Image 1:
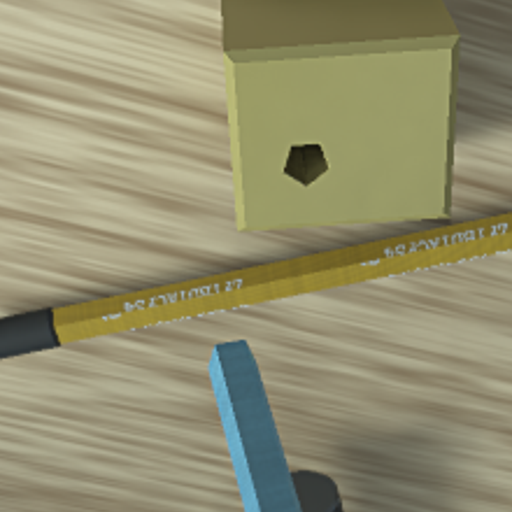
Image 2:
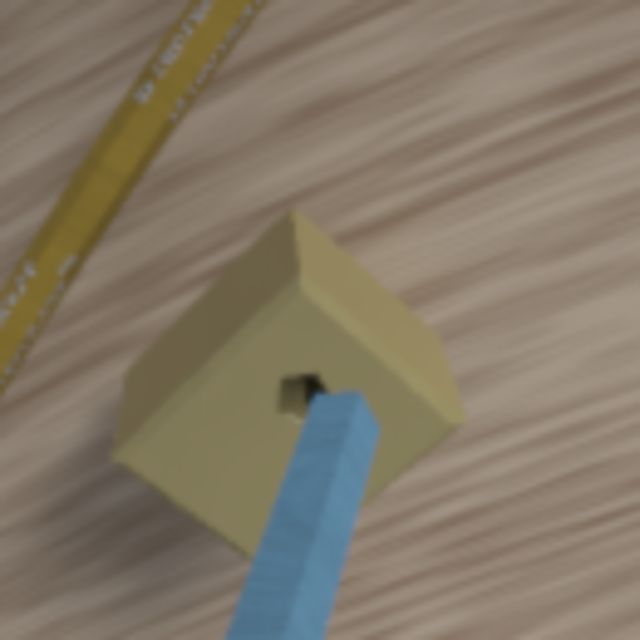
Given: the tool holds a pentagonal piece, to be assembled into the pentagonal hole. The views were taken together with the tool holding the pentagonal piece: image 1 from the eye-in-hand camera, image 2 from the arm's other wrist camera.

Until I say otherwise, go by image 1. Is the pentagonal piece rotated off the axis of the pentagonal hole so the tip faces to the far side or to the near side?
Near side

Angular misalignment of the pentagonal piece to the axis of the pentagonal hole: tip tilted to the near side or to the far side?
Near side
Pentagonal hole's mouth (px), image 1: (306, 163)
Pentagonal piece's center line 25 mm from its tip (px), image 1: (265, 479)

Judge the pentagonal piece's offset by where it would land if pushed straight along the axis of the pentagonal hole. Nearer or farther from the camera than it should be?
farther

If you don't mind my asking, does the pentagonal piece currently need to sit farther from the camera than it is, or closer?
closer
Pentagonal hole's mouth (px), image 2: (303, 397)
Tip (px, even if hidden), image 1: (230, 355)
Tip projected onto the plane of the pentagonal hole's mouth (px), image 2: (320, 275)

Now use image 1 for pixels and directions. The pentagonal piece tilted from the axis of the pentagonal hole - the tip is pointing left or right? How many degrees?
Left, 9°

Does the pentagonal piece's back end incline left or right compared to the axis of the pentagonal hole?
Right
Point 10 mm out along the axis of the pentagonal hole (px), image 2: (306, 432)
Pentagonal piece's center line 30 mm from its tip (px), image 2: (287, 590)
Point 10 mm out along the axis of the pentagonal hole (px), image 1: (310, 190)
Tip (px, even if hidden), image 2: (343, 418)
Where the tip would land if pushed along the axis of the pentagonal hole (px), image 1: (226, 228)
